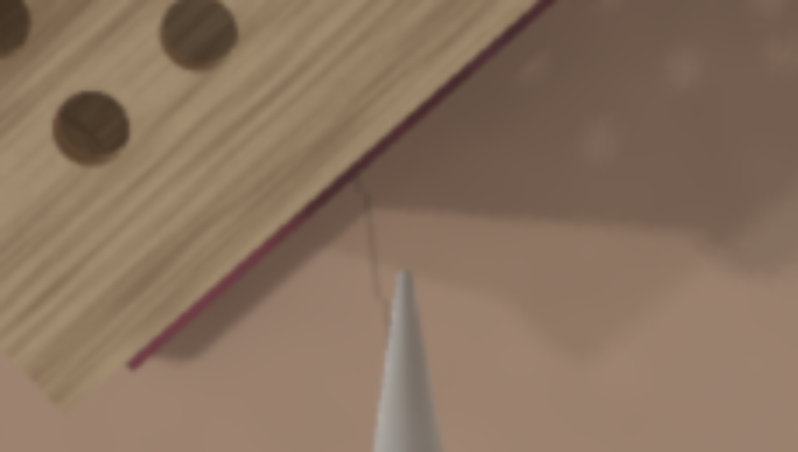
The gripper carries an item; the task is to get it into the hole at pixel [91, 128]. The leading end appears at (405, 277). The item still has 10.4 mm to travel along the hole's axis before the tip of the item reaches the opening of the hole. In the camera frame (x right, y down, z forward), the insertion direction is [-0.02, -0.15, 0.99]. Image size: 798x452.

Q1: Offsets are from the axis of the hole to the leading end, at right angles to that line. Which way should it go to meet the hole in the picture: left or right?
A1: Left
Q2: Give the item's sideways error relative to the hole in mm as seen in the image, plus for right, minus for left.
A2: +22.9 mm
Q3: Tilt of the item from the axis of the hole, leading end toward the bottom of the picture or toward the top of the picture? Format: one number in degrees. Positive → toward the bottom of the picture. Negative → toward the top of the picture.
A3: -2
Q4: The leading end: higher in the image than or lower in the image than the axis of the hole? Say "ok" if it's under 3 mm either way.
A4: lower
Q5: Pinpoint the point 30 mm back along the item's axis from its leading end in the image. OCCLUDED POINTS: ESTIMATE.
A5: (408, 443)
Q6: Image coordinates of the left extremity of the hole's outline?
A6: (52, 129)
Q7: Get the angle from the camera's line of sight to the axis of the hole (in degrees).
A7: 14°
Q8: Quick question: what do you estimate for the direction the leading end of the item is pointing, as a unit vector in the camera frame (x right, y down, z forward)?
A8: [-0.02, -0.18, 0.98]
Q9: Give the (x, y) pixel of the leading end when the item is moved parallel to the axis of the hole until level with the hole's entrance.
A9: (403, 238)
